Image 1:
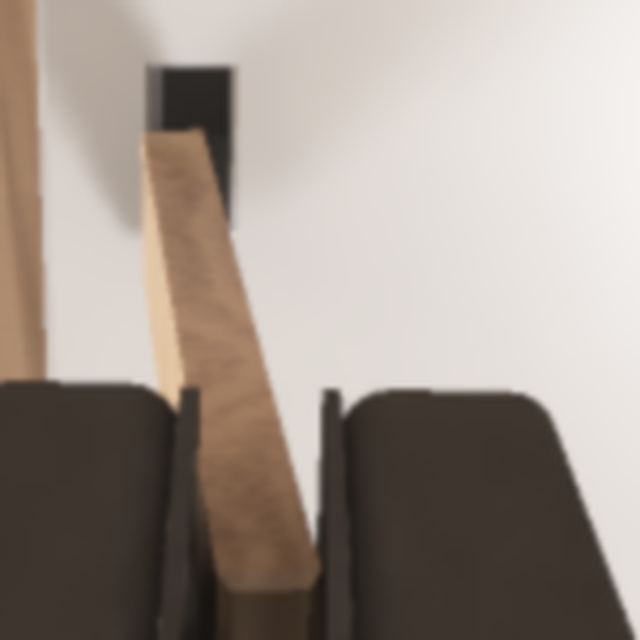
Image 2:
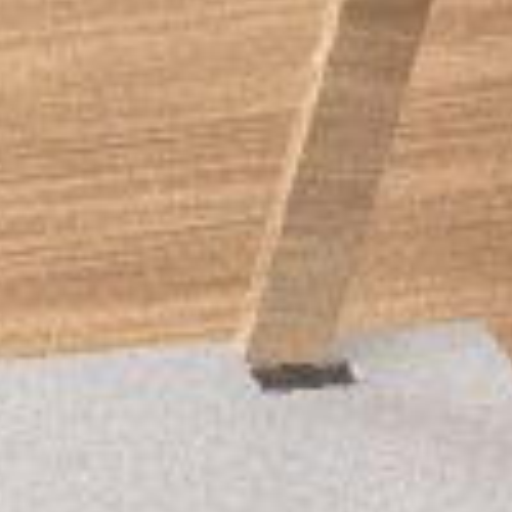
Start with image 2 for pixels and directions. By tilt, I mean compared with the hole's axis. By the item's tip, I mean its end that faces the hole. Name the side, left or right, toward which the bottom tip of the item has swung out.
left
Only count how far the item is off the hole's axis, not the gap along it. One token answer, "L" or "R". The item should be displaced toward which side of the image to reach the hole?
R
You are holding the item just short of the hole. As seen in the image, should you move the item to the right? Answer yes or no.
Yes
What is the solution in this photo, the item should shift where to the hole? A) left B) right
B
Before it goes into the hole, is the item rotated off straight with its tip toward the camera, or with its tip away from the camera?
It's rotated with its tip away from the camera.
